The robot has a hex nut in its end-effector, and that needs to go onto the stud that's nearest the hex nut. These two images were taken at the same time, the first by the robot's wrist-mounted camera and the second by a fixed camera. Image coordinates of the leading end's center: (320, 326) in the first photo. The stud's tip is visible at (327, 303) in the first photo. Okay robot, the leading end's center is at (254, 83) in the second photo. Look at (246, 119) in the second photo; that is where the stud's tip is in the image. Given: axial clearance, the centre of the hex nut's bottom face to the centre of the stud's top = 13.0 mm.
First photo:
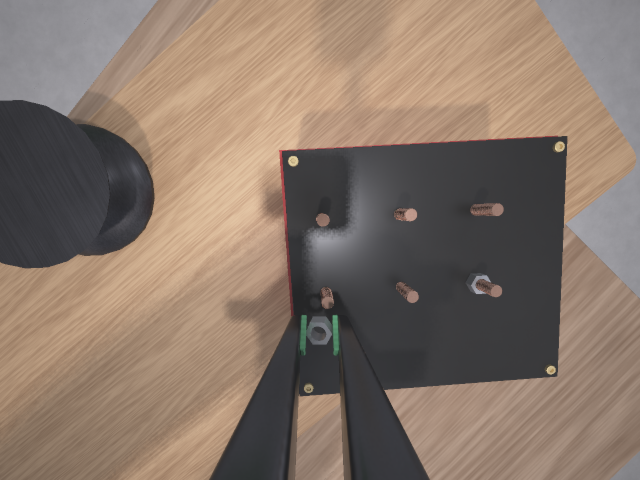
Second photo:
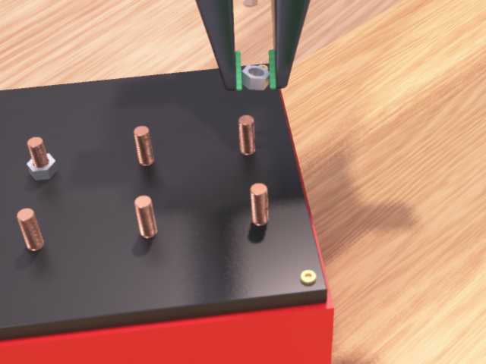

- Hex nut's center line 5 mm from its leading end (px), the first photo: (318, 333)
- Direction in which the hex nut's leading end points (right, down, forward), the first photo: [0.17, -0.19, 0.97]
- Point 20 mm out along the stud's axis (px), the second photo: (243, 77)
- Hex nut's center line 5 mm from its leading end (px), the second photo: (256, 72)
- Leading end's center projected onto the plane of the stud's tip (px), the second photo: (255, 110)
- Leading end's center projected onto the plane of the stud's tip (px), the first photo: (319, 313)

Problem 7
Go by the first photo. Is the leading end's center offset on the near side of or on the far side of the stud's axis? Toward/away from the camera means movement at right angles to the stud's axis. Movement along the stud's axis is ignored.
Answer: Far side

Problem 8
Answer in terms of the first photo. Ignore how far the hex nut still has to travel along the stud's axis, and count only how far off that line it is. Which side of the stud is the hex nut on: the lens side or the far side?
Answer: the far side

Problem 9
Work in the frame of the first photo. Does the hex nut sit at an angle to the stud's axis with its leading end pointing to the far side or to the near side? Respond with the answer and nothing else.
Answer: Near side

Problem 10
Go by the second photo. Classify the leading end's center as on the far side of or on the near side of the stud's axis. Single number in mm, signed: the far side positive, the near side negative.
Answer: 5.2

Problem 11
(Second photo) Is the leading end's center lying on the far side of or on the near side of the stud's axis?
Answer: Far side

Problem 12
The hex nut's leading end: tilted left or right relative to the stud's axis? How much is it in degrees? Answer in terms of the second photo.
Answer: 11° left
